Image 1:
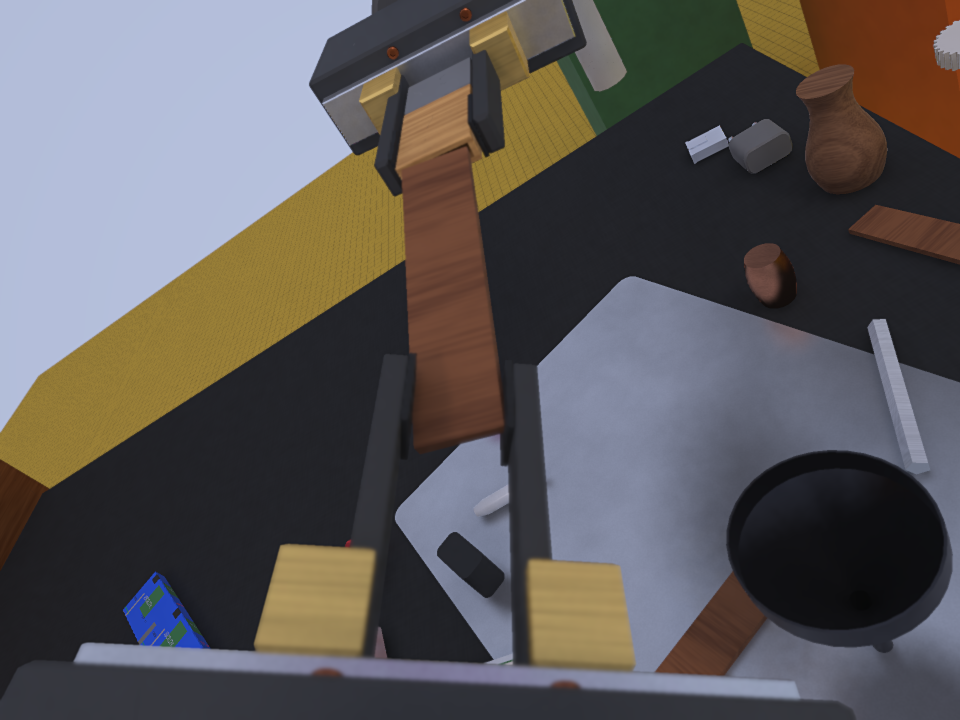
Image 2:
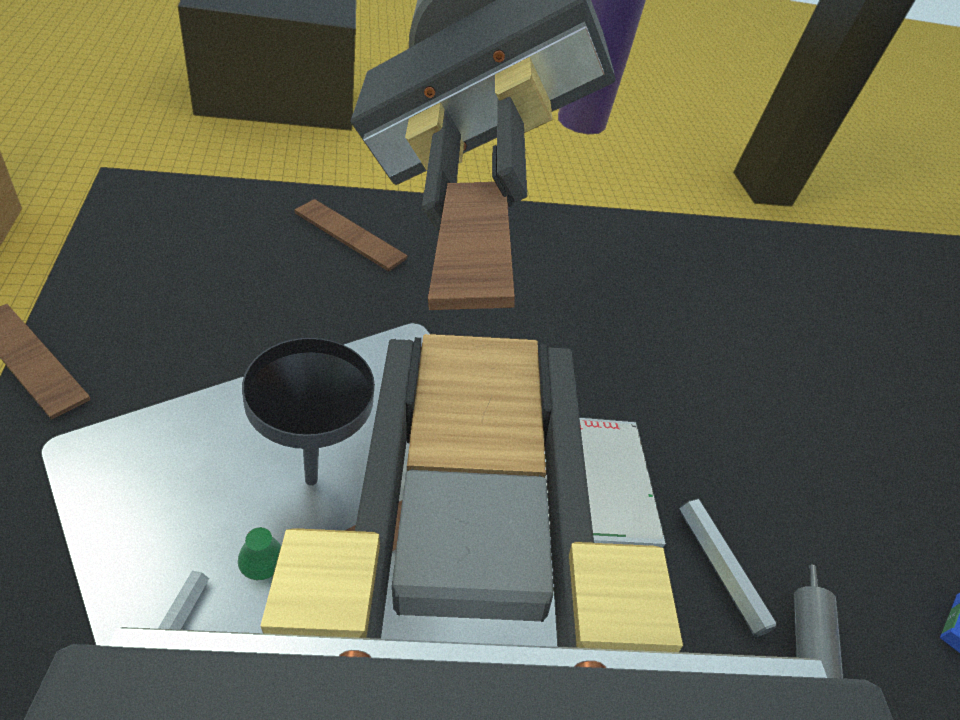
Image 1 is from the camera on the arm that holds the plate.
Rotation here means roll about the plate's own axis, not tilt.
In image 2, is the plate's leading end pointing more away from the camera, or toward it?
Toward
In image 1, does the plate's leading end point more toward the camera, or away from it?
Away
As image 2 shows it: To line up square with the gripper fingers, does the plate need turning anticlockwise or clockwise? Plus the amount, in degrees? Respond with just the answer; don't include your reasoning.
Anticlockwise, 24.4°
